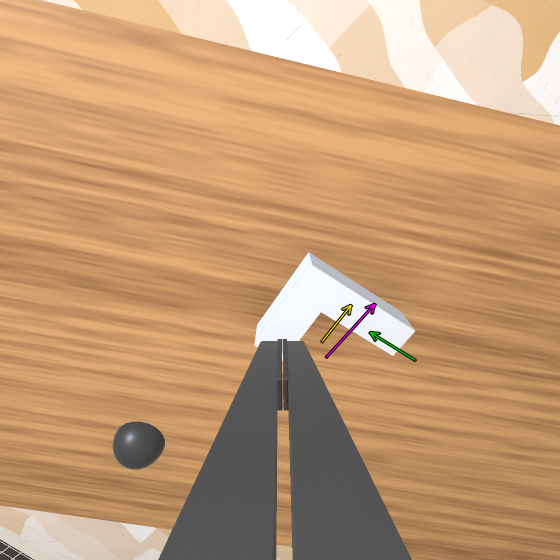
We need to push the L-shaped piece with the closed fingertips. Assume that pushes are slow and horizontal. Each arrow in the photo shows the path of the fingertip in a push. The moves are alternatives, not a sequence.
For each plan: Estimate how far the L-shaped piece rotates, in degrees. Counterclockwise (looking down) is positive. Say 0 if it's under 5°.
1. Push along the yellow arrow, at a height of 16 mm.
22
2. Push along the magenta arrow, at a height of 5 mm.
29
